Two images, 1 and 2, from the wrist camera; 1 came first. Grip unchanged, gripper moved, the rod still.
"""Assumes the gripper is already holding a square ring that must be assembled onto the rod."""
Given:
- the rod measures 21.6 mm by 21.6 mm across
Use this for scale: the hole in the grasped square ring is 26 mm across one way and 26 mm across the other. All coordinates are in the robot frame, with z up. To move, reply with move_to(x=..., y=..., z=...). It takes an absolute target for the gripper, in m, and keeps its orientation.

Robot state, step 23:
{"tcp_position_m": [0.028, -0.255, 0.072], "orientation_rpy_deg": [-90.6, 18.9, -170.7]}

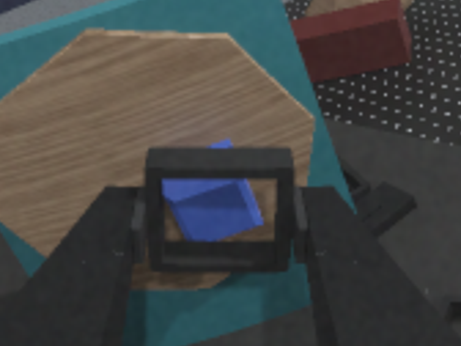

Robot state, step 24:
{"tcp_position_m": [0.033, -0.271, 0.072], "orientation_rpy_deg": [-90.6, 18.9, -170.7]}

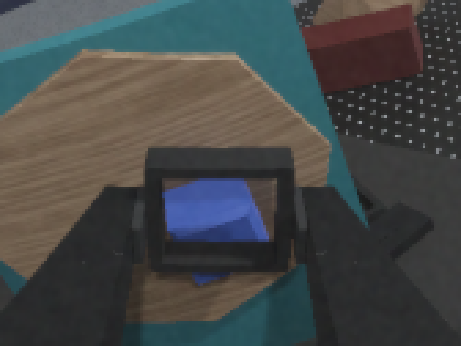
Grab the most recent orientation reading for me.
[-90.6, 18.9, -170.7]
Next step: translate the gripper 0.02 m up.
move_to(x=0.033, y=-0.271, z=0.092)
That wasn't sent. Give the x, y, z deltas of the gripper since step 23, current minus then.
[0.005, -0.016, 0.000]
